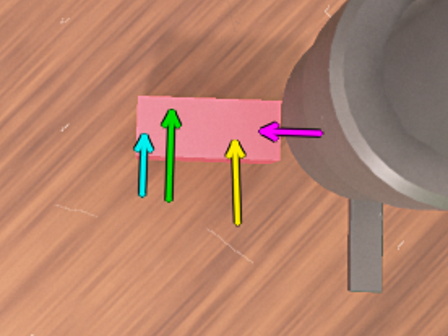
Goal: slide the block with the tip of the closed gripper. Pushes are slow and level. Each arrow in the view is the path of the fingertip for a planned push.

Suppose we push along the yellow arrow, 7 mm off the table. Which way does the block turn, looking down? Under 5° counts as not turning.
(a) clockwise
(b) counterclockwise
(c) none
b
